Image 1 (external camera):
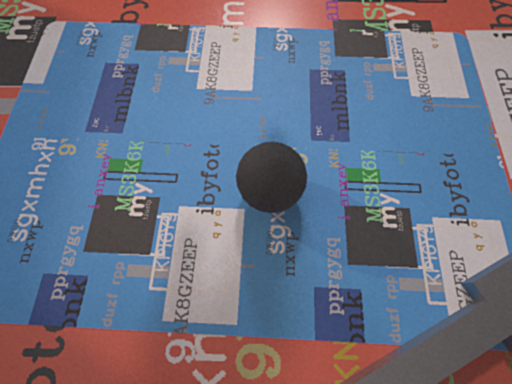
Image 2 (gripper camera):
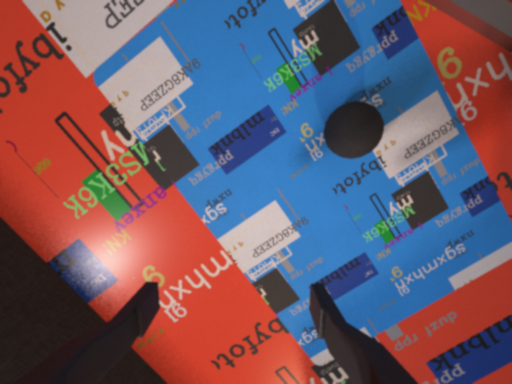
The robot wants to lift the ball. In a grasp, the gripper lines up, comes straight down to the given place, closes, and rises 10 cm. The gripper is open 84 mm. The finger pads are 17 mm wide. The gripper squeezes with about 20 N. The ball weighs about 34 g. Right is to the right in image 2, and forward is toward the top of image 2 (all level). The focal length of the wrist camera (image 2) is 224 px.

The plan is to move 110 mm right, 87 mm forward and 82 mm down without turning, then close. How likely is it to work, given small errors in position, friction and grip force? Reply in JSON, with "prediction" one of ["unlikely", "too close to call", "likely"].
{"prediction": "likely"}
